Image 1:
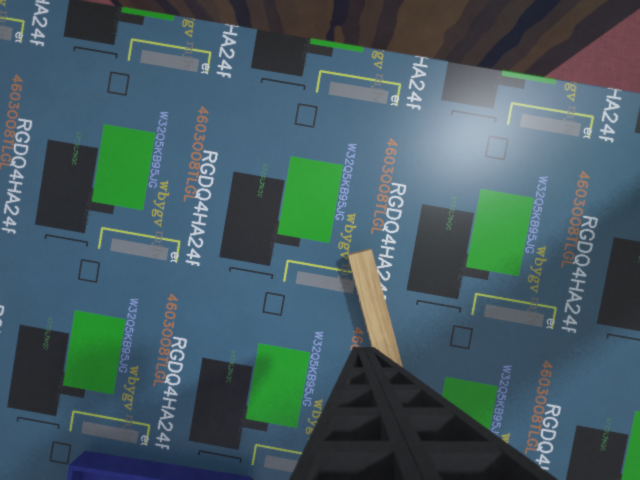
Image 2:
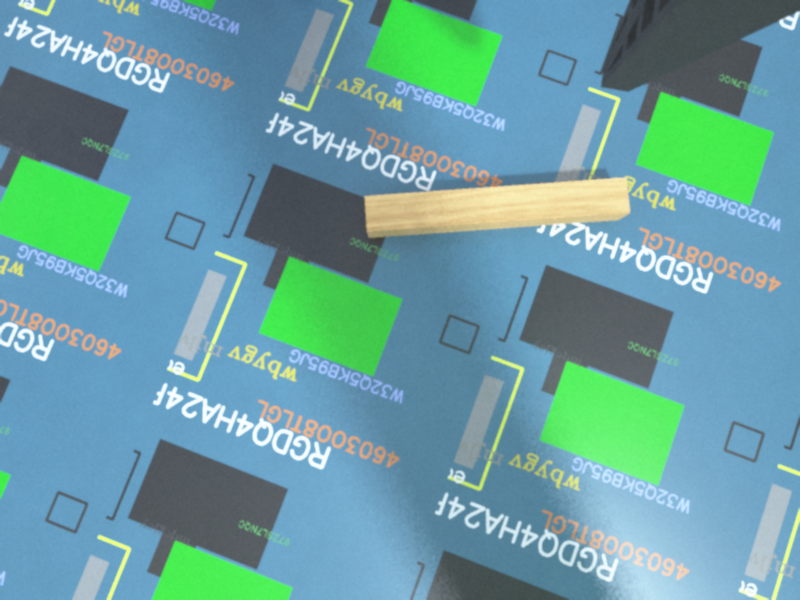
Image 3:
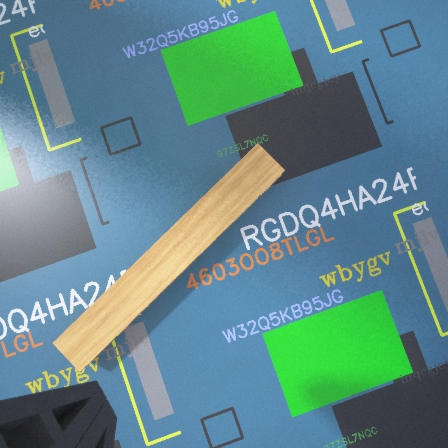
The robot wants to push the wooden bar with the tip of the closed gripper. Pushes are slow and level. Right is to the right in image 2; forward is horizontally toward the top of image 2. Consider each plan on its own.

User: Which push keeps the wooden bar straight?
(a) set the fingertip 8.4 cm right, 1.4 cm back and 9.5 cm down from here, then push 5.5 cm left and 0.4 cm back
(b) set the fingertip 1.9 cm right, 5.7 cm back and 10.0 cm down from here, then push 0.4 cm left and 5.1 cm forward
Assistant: (a)
